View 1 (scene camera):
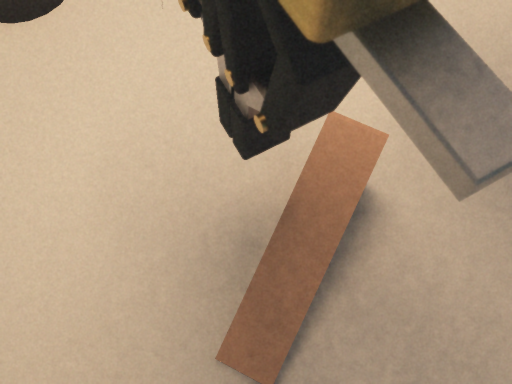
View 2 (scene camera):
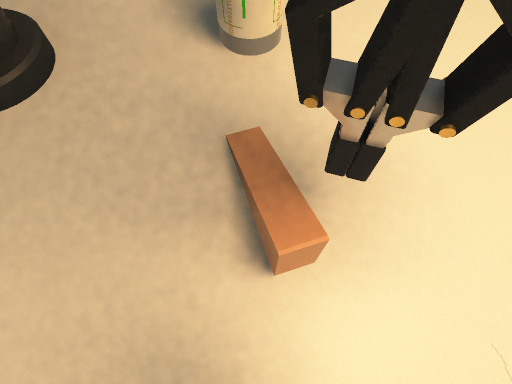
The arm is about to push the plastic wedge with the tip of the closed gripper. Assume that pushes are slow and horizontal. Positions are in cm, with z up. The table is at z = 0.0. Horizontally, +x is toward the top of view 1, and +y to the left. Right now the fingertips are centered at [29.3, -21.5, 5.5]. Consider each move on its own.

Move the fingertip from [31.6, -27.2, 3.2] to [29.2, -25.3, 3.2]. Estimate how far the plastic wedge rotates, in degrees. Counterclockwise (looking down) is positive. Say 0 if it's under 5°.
0

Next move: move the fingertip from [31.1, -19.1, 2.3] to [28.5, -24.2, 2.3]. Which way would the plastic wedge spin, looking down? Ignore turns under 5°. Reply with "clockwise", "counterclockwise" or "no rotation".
clockwise

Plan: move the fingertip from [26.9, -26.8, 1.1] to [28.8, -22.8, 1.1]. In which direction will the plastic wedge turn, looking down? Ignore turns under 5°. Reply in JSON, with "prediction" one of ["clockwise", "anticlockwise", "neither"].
{"prediction": "anticlockwise"}

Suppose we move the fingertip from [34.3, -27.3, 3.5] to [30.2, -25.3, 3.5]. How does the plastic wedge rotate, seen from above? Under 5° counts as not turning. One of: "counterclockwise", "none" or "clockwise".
none

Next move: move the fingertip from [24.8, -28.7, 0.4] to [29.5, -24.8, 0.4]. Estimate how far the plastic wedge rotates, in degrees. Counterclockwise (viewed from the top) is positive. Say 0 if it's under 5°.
35

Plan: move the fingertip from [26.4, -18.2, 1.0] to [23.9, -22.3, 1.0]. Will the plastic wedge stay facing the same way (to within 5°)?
No.

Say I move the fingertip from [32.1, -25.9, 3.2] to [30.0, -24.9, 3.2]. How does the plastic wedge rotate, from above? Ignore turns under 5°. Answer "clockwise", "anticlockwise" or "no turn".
no turn

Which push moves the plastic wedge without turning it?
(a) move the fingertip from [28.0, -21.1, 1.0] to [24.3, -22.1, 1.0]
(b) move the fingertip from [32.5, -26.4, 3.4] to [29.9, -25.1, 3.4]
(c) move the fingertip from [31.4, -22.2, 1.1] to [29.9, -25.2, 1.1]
(b)
